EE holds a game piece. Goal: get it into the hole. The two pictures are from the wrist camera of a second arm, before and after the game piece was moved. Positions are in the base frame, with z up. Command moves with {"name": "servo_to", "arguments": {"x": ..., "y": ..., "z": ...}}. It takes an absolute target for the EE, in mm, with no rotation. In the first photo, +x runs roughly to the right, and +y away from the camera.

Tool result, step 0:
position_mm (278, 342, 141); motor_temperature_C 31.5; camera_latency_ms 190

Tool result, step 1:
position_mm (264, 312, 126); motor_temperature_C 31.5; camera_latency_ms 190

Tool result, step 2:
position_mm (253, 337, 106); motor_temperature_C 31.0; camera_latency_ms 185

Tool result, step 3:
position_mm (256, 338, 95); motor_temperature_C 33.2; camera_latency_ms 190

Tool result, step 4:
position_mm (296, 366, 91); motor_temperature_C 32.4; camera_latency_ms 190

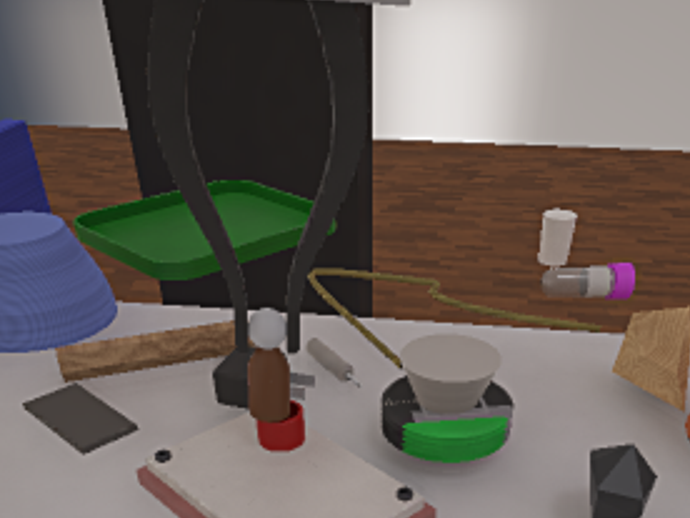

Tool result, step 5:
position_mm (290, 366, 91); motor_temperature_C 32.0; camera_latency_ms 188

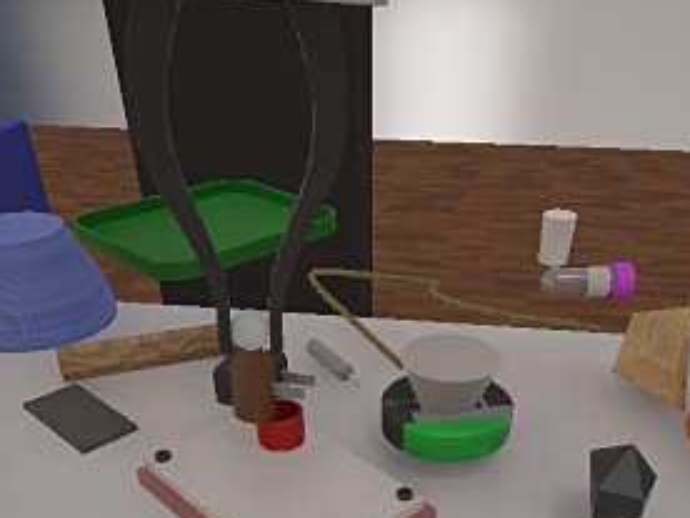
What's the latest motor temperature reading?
32.0 C
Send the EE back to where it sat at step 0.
{"name": "servo_to", "arguments": {"x": 278, "y": 342, "z": 141}}
